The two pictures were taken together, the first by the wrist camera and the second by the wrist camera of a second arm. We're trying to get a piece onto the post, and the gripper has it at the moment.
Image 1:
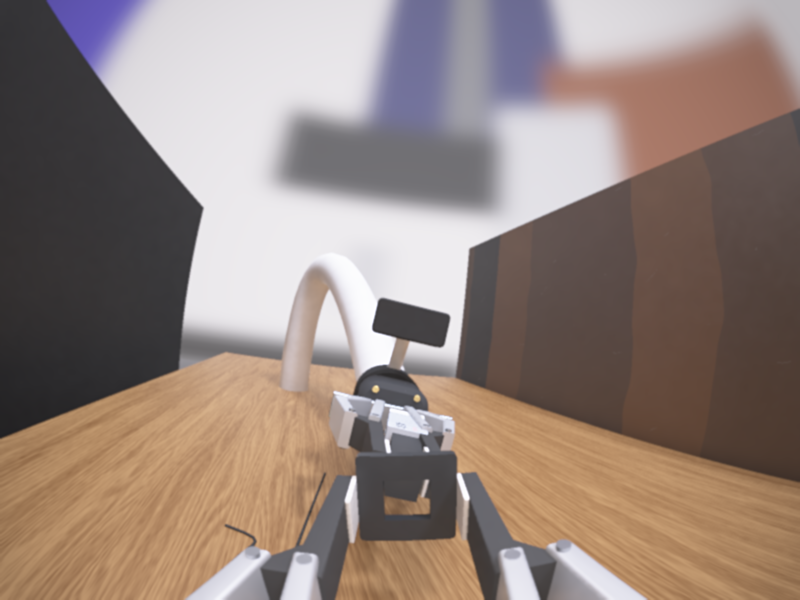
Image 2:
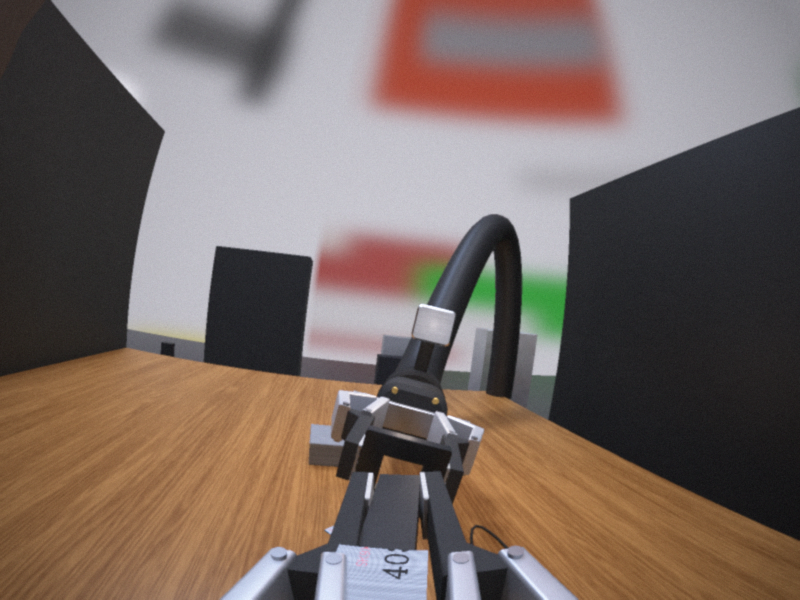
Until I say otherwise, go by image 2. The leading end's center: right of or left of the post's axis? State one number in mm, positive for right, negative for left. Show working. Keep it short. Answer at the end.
Leading end at (398, 477), post at (400, 491)
Gap along the axis ≈ 13.1 mm
Pushed straight on, it lands at (395, 491)
Its miss has a component of 4.3 px left
Scale that way ≈ 2.3 px/mm
Offset = 4.3 / 2.3 = 1.9 mm
=> -1.9
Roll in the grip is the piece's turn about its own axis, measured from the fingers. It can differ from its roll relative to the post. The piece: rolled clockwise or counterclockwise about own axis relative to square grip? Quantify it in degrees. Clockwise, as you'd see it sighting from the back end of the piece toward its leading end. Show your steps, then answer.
Across its leading end, its midline runs from (356, 465) to (440, 487)
Square in the fingers, that would run from (356, 465) to (440, 487)
So it's rolled about 0°
=> 0°
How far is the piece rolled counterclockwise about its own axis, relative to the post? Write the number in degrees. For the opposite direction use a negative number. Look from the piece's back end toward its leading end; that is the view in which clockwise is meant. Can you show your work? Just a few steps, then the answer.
Across its leading end, its midline runs from (356, 465) to (440, 487)
Matched to the post, that would run from (355, 475) to (442, 478)
So it's rolled about 15° counterclockwise
=> 15
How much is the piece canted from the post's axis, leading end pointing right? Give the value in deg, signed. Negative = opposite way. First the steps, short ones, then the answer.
Leading end at (398, 477)
10 mm back along its center line: (400, 468)
If it were straight, that would be at (400, 468)
The difference has a component of 0.0 px left
At about 2.01 px/mm, that's 0.0 / 2.01 = 0.0 mm
Its back end leans asin(0.0 / 10) = 0° that way
=> 0
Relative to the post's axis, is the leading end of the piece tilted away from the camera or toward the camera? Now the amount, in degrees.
0°
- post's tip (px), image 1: (402, 483)
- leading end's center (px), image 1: (407, 495)
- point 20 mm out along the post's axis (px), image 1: (402, 501)
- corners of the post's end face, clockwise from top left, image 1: (388, 462), (425, 470), (416, 502), (380, 494)
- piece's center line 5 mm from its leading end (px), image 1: (407, 500)
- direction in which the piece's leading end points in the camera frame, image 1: [0.01, 0.12, 0.99]
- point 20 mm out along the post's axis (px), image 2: (403, 471)
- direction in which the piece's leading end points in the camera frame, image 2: [-0.09, -0.01, -1.00]
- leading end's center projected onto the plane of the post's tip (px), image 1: (406, 483)
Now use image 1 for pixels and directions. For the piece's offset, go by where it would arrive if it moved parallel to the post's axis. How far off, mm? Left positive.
-1.9 mm
